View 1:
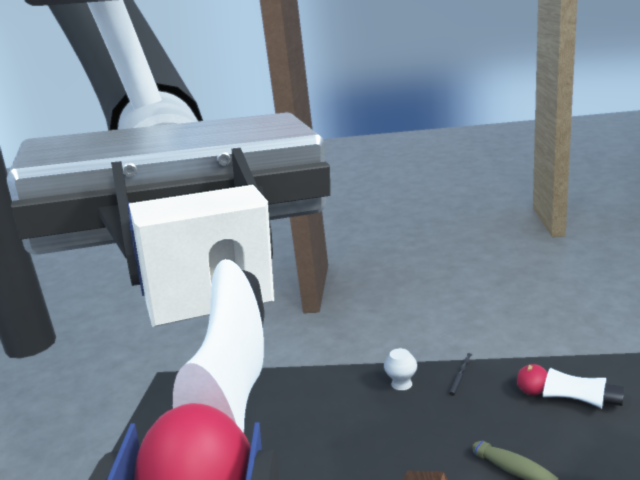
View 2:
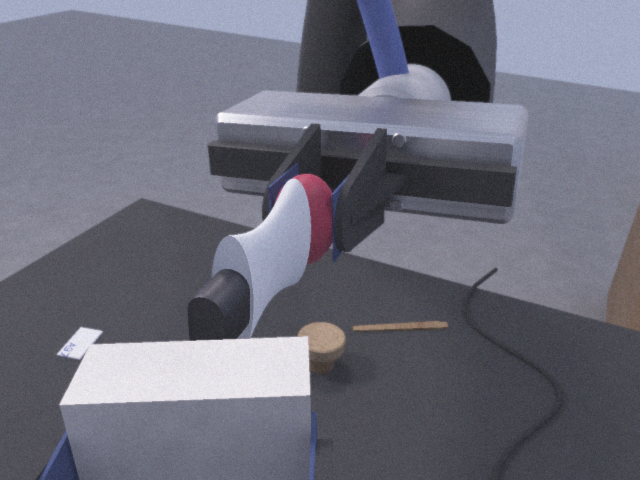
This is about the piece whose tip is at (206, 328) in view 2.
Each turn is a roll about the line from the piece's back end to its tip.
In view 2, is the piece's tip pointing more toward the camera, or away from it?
Toward
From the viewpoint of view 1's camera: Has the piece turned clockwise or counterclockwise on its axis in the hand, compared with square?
Counterclockwise
